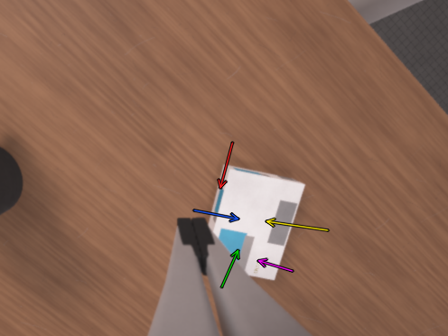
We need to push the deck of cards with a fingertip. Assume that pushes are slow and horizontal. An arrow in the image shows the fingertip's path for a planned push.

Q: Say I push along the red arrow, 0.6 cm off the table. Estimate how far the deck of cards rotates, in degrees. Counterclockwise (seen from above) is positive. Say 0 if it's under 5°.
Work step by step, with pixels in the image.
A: The push goes from (232, 142) to (220, 187).
In the image, it goes mostly down.
The center of mass is at (248, 222).
The push's line passes left of the center of mass.
Pushing down, left of the center of mass, turns it counterclockwise.
Answer: 15
